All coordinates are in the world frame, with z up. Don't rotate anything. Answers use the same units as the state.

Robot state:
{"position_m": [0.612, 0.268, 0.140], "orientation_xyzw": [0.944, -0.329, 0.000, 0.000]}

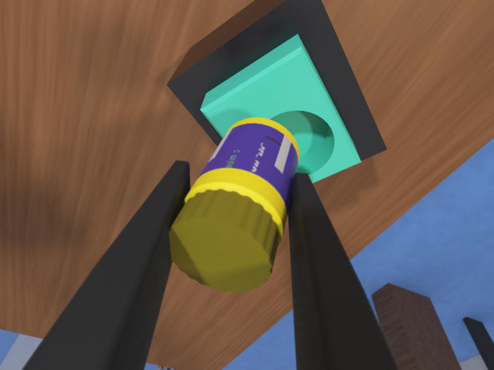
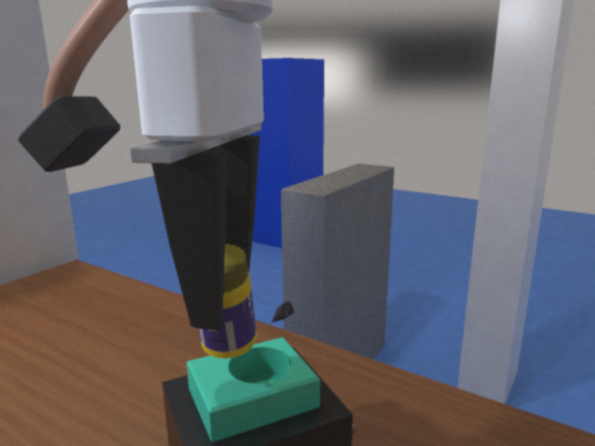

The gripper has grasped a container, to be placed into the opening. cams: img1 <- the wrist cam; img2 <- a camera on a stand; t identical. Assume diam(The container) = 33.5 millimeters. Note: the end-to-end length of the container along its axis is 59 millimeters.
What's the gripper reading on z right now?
0.140
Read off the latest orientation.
[0.944, -0.329, 0.000, 0.000]
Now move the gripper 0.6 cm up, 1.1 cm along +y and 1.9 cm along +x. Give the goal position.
[0.631, 0.279, 0.146]
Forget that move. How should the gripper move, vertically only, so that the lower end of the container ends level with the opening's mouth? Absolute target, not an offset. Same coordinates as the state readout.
[0.612, 0.268, 0.113]
